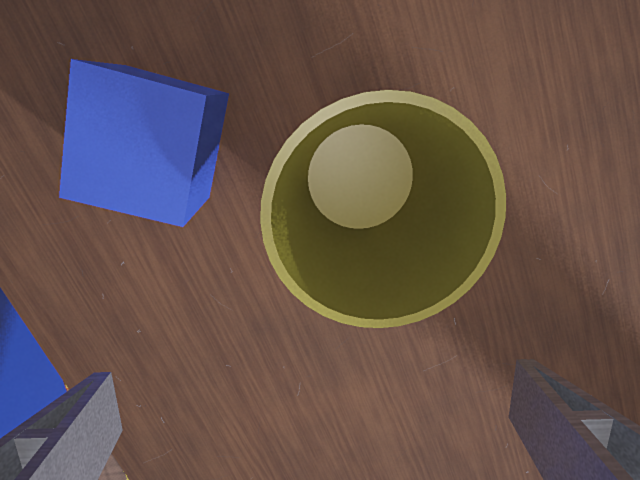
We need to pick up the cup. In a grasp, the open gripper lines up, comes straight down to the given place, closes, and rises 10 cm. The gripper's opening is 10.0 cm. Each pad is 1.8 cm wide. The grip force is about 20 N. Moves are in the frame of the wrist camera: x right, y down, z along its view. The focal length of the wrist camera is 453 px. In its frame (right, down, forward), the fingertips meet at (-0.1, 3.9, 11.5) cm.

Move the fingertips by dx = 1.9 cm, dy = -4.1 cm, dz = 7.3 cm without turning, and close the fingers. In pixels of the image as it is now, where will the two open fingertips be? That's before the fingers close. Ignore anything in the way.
(242, 239) and (482, 232)

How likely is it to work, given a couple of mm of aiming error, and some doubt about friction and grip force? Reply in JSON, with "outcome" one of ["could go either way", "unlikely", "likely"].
{"outcome": "likely"}
